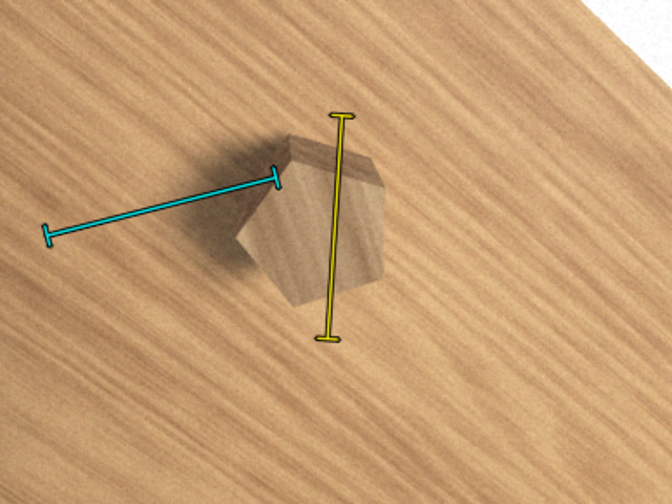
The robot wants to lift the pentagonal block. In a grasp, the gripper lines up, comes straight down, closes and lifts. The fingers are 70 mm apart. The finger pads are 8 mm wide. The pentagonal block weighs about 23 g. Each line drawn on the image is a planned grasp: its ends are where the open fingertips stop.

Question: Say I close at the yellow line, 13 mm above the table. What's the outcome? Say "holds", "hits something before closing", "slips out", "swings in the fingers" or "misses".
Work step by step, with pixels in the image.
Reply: Open fingertips: [327, 338] and [341, 115]
Way in: clear.
The fingers overlap it by 20 mm from their tips.
Width at the pads: 36 mm
Once gripped, the pads press on it about 20° from head-on.
Weight: about 23 g
Center of mass: [314, 216], 6 mm horizontally from the middle of where it's gripped
The pads can hold that.
Answer: holds
